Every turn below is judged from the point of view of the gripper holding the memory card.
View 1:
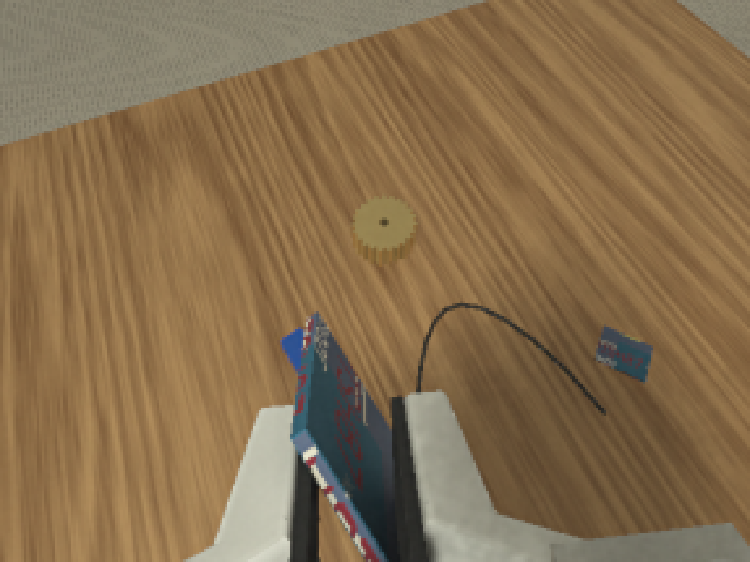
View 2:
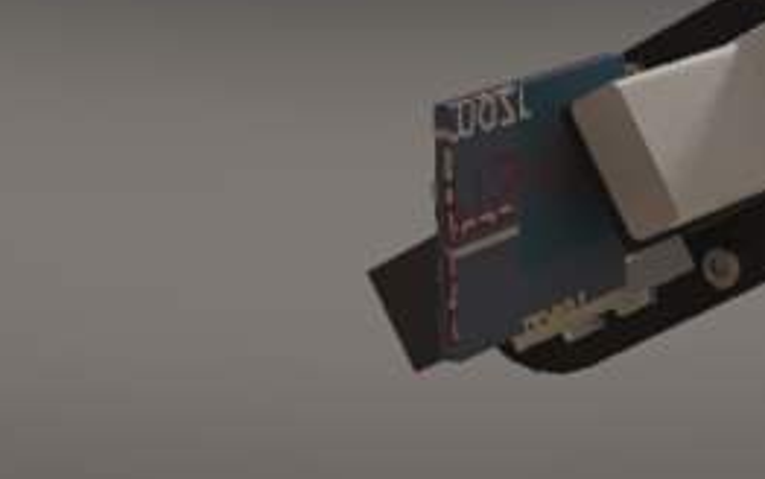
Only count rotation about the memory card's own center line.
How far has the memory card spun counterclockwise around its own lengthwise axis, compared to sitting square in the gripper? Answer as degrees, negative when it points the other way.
30

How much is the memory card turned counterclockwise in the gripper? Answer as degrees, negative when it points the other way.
30
